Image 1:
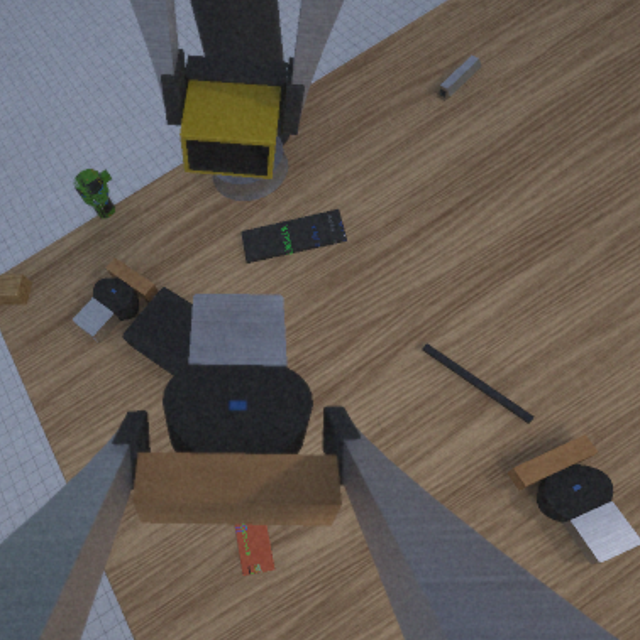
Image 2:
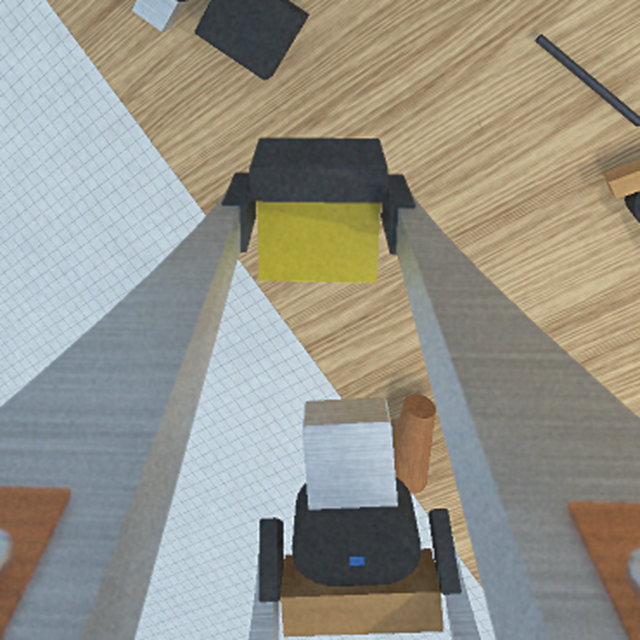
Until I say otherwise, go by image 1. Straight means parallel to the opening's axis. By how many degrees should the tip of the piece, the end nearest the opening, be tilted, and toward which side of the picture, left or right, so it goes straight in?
4° to the right

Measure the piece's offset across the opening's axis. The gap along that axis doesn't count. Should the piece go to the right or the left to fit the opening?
It should go to the left.

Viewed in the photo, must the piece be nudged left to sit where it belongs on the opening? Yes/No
Yes

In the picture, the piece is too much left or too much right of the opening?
Too much right

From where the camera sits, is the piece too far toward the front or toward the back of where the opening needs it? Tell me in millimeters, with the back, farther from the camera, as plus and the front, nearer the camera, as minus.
+2.6 mm

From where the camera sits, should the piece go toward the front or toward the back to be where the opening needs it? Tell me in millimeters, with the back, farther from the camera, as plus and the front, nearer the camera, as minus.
-2.6 mm

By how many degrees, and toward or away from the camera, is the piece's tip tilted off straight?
15 degrees, away from the camera.

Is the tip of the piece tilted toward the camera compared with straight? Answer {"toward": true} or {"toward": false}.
{"toward": false}
